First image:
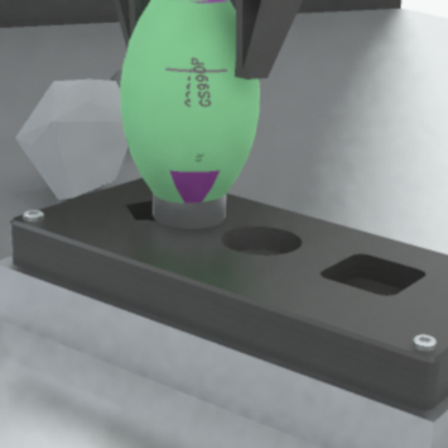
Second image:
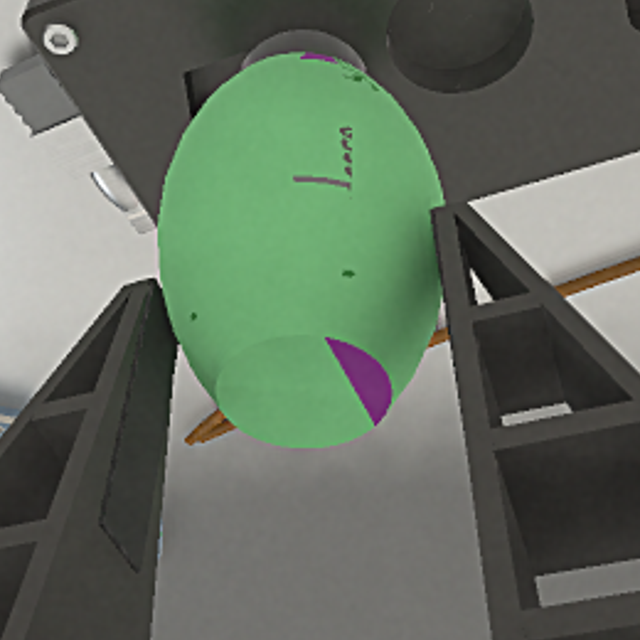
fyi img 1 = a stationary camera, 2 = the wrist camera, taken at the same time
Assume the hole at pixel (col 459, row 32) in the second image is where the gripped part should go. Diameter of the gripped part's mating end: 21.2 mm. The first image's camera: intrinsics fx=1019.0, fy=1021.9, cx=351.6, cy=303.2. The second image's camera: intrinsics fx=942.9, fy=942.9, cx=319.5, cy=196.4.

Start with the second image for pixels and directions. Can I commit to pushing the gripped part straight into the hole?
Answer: No. Shift the gripped part 26 mm right and 5 mm towards the camera. Then slide it straight in.
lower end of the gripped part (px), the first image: (189, 217)
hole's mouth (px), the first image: (261, 240)
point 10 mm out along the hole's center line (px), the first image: (263, 206)
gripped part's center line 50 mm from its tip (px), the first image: (191, 44)
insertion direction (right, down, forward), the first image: [-0.08, 0.91, 0.40]
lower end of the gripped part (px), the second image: (303, 83)
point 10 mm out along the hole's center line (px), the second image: (469, 67)
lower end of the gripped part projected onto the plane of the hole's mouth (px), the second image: (303, 83)
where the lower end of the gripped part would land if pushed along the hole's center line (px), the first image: (189, 218)
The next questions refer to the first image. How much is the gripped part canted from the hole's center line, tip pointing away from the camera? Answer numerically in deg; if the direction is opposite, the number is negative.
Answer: -1
